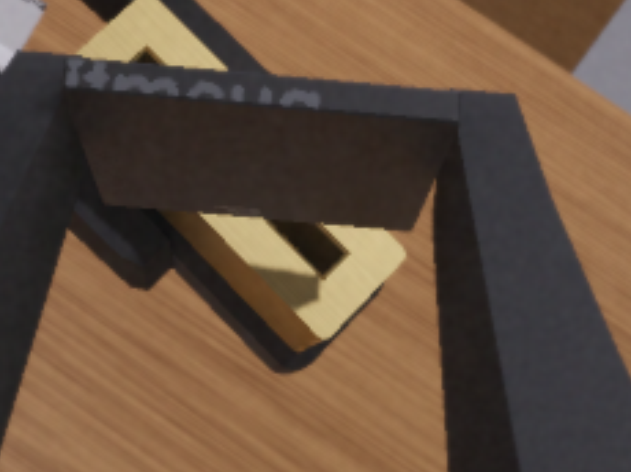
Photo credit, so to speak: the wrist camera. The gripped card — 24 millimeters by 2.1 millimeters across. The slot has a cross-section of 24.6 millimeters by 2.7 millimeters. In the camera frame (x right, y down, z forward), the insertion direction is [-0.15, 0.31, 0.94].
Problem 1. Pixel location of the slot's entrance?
(233, 161)

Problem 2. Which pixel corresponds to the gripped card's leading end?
(258, 205)

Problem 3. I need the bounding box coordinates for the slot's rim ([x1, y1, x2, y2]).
[123, 49, 345, 275]

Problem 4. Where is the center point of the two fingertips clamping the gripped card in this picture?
(261, 133)

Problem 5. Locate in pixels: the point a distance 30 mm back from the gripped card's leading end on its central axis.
(261, 98)

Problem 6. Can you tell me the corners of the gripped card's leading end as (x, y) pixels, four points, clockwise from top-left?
(107, 178), (413, 206), (411, 232), (104, 205)

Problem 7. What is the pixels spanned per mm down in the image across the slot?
11.4

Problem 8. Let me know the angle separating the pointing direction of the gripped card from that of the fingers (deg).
40.3°

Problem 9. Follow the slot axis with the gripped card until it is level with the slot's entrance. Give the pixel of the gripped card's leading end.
(238, 230)

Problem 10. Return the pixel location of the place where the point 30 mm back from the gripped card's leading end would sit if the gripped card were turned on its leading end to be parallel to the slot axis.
(326, 124)

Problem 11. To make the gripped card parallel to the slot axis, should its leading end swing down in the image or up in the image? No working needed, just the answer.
up

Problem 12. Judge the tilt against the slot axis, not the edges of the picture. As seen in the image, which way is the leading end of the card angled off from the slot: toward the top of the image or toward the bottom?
bottom

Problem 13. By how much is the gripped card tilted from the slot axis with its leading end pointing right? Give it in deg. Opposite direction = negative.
7.6

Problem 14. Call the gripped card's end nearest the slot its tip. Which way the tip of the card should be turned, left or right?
It should be turned to the left.

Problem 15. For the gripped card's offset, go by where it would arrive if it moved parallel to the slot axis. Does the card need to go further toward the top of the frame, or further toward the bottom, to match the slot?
Further toward the top

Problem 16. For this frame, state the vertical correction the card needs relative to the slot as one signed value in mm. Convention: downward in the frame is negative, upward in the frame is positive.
+6.0 mm

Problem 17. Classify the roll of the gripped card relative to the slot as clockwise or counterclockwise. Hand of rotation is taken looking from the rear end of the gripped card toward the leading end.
counterclockwise

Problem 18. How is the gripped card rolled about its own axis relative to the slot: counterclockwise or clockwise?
counterclockwise
